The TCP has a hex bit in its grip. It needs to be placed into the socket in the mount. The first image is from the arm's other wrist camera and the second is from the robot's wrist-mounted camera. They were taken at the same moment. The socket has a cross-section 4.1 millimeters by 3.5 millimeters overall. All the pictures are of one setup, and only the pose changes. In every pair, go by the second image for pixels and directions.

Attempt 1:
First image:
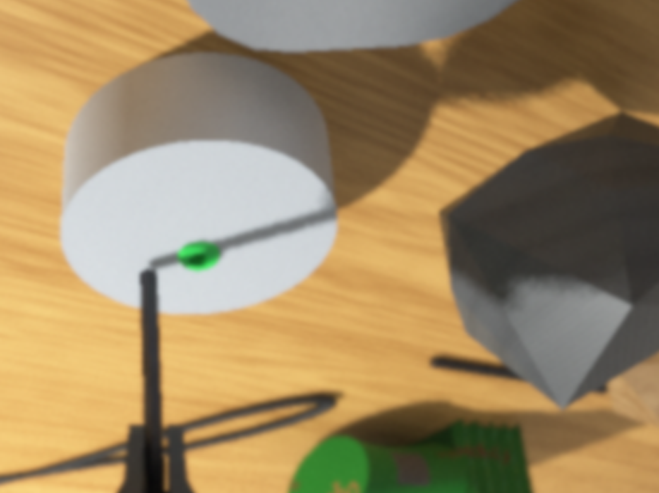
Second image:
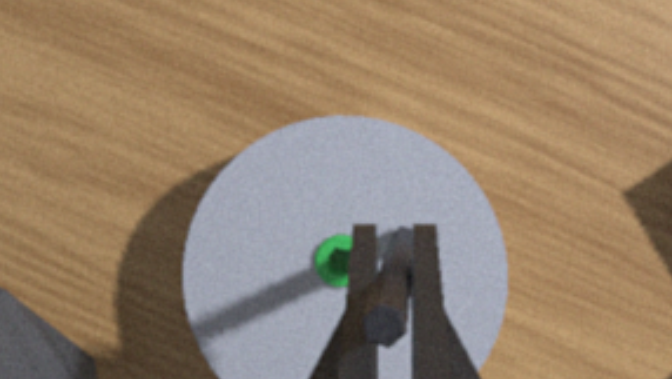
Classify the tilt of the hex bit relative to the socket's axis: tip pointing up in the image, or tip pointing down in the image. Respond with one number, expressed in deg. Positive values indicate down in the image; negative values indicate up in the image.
+0.3
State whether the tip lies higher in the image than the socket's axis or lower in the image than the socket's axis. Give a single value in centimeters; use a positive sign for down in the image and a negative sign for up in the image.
-0.32
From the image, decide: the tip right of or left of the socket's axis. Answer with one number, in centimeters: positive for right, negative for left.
+0.83
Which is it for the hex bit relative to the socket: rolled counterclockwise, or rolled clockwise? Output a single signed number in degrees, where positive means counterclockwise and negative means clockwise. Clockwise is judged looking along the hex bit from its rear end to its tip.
-5.9
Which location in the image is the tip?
(403, 237)
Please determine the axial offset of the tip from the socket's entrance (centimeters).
0.02 cm

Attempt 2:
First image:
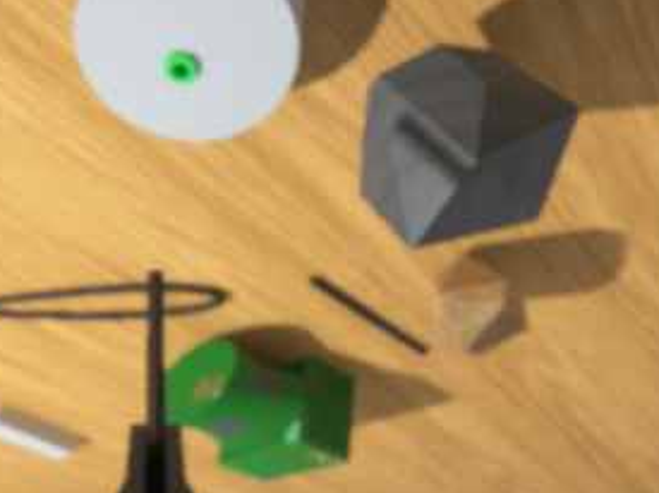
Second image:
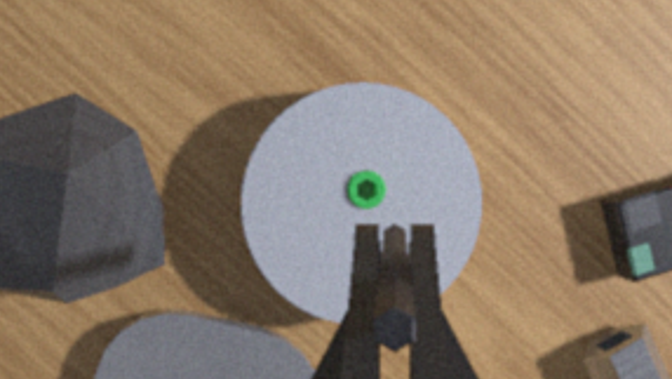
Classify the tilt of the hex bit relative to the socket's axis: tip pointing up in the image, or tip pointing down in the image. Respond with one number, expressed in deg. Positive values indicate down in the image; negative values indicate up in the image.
-0.7
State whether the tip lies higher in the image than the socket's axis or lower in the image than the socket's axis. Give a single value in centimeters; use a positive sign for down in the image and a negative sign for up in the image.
+0.36
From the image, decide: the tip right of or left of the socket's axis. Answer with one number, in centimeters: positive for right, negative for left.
-0.29
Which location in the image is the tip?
(394, 235)
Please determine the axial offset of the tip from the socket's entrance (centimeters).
4.89 cm

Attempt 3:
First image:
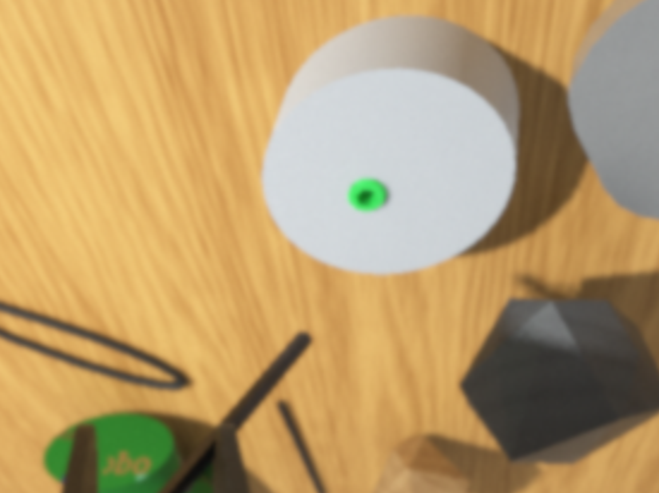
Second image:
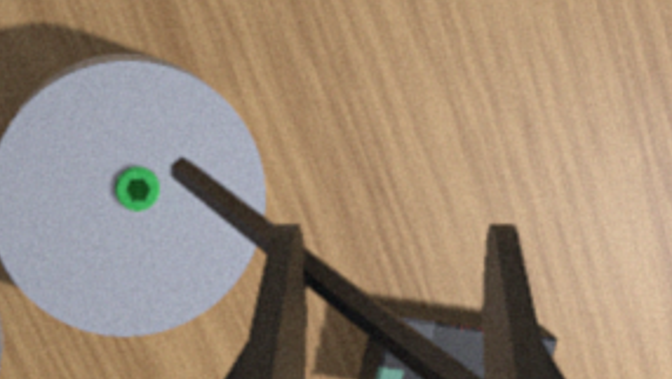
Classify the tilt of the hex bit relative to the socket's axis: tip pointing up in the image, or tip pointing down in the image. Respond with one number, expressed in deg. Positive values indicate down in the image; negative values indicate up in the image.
-10.0
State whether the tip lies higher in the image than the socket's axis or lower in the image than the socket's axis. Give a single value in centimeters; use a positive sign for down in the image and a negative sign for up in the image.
-0.84
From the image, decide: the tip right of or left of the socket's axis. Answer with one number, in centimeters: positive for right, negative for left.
+0.44
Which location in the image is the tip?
(180, 168)
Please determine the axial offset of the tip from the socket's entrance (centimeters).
2.84 cm

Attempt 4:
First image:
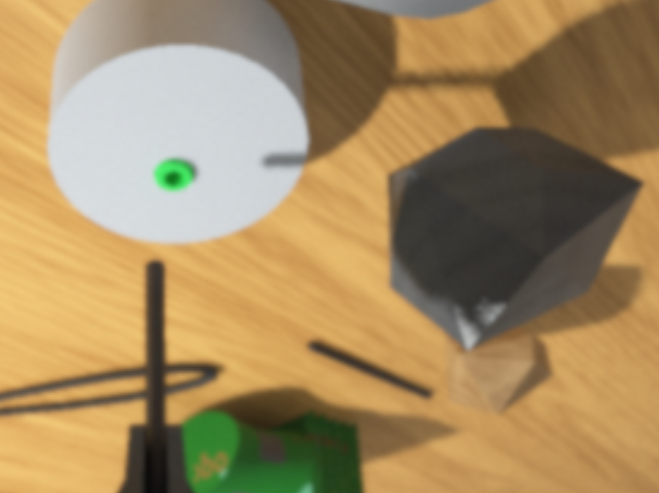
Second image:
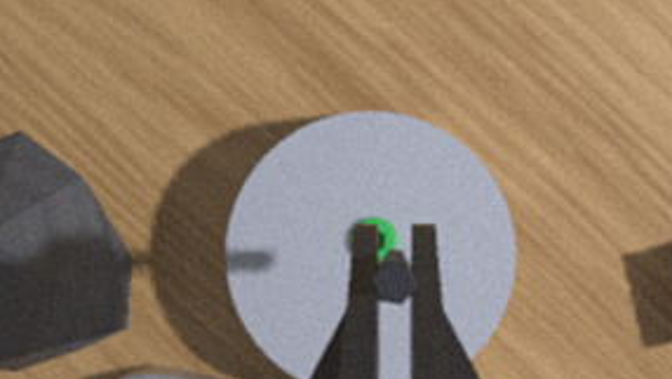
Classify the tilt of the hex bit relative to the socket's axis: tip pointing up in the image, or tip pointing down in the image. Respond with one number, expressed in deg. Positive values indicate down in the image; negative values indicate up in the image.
+7.0
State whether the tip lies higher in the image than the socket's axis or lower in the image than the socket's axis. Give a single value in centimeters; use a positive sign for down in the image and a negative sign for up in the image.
+0.03
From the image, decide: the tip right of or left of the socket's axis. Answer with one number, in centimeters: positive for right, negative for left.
+0.32
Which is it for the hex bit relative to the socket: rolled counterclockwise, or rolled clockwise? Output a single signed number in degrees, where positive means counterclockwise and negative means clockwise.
+20.7
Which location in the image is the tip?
(394, 260)
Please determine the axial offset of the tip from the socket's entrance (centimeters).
1.77 cm
